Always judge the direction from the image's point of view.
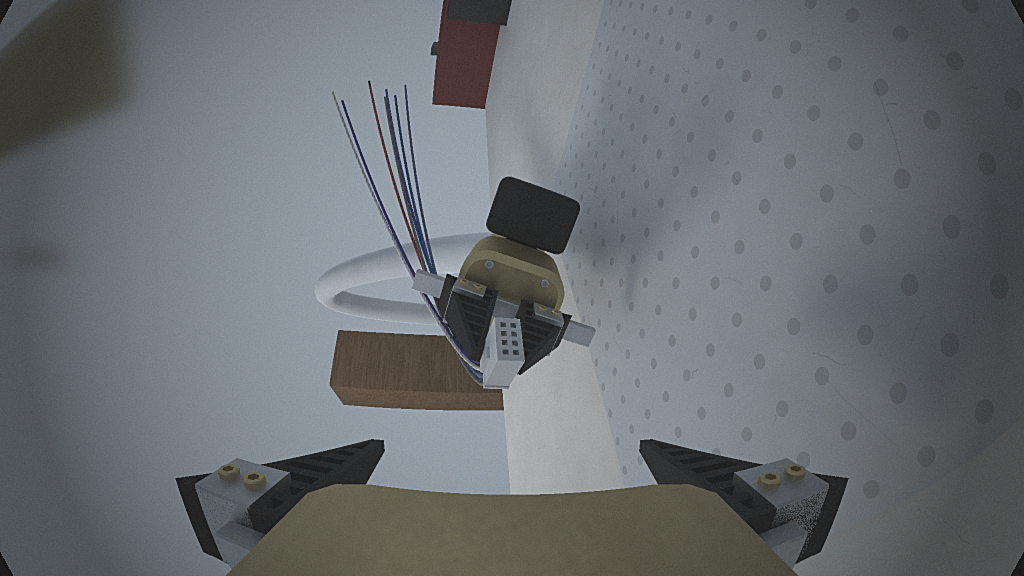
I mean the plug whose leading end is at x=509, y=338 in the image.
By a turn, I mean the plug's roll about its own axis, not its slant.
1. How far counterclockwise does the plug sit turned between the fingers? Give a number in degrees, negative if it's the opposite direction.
16.8
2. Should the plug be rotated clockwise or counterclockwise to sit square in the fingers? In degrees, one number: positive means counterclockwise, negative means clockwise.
-16.8
